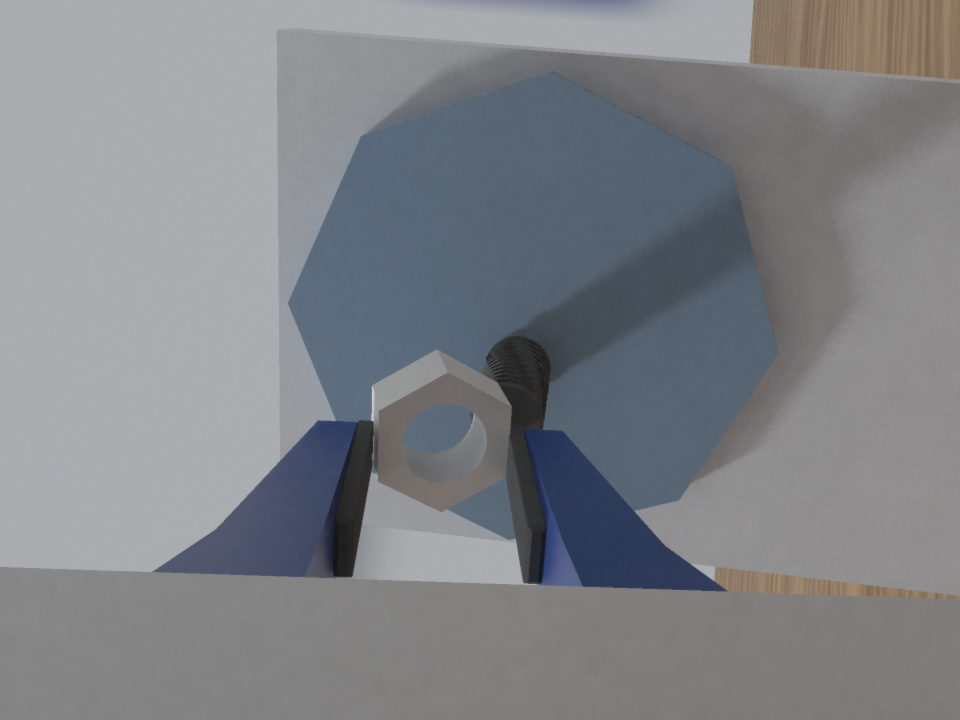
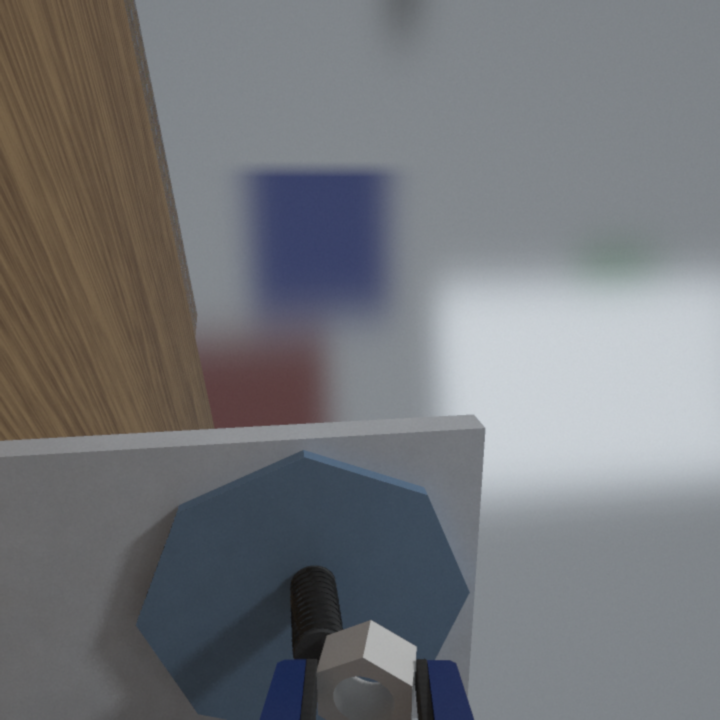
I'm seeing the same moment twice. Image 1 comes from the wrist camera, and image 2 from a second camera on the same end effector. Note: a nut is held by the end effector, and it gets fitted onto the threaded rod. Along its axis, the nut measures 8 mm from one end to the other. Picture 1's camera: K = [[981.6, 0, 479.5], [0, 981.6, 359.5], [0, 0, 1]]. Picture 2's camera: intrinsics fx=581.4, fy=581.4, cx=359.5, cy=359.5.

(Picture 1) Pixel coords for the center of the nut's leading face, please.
(433, 416)

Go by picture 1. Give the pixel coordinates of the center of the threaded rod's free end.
(506, 418)

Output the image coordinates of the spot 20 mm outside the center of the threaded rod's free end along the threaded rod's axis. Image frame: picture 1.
(490, 492)

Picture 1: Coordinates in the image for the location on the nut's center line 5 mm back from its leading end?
(440, 432)

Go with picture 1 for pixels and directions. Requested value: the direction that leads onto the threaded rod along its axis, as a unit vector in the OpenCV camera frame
[0.11, -0.35, 0.93]

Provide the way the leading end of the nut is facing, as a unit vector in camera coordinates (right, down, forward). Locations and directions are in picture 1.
[-0.20, -0.34, 0.92]

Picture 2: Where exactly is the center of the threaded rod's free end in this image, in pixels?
(319, 652)

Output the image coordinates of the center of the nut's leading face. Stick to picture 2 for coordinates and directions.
(371, 660)

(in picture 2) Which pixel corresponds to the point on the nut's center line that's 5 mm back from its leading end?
(367, 683)

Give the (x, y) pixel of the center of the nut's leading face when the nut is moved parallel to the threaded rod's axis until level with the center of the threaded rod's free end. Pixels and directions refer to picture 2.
(369, 648)

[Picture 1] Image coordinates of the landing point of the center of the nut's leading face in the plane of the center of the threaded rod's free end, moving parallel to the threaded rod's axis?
(437, 408)

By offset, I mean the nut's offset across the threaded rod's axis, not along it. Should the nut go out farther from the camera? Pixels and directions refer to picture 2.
No

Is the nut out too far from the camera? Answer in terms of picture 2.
Yes

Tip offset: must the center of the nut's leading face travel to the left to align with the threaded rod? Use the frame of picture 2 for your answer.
Yes

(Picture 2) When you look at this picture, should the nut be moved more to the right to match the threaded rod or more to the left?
left

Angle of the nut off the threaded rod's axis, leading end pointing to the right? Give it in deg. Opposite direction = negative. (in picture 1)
-17

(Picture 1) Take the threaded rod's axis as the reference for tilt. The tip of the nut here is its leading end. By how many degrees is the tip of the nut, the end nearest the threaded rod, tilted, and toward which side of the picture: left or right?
17° to the left
